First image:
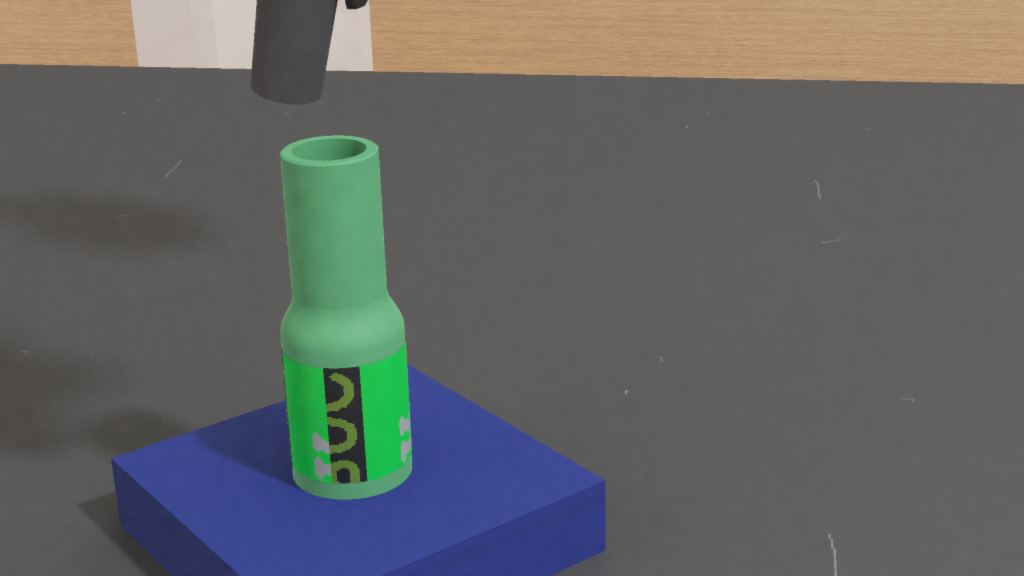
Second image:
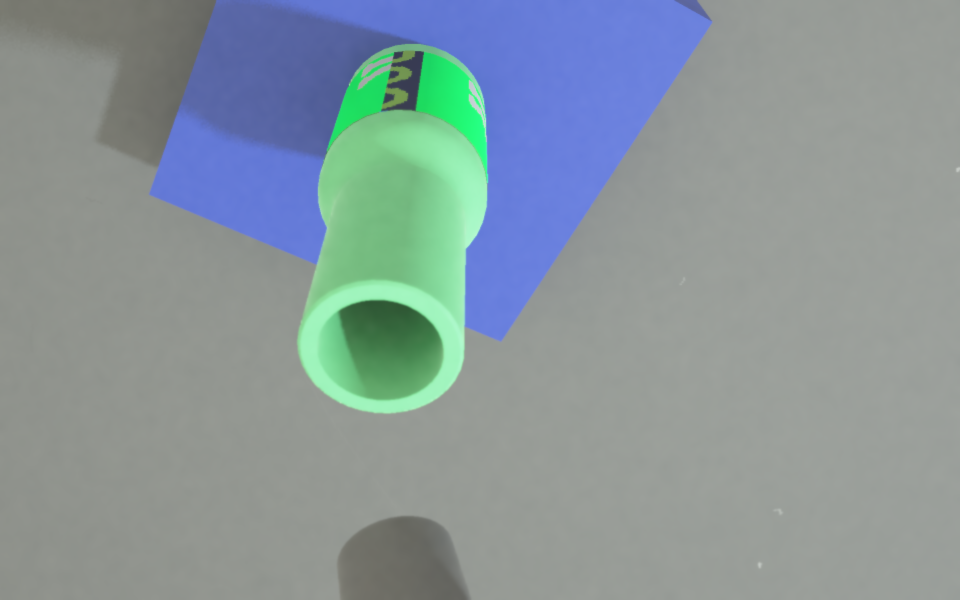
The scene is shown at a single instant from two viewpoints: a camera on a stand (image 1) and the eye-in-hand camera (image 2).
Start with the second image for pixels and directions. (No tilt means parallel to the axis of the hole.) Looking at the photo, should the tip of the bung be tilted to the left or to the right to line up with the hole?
To the right.
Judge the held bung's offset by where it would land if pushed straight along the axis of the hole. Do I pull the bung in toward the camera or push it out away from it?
Pull it in toward the camera, 16.4 mm.
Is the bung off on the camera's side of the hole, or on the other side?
the other side
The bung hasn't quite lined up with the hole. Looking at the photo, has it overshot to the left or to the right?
It has overshot to the right.
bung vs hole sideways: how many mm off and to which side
4.5 mm, right
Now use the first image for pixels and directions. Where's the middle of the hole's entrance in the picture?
(329, 149)
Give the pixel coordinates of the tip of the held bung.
(286, 89)
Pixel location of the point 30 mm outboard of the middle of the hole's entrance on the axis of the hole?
(318, 3)
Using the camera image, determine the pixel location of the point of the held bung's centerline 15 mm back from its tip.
(295, 15)
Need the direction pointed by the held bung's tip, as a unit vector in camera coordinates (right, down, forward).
[-0.18, 0.86, 0.48]
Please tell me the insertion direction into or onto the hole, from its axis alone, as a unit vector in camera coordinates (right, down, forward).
[0.02, 0.92, 0.38]
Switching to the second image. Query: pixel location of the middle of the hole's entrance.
(380, 351)
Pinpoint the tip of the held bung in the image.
(395, 557)
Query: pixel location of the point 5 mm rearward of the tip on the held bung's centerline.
(403, 592)
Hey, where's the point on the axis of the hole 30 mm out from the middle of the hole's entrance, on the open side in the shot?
(352, 546)
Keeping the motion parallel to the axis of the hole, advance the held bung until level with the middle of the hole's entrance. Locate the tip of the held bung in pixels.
(405, 454)
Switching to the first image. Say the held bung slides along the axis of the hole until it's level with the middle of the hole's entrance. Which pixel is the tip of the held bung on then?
(293, 174)
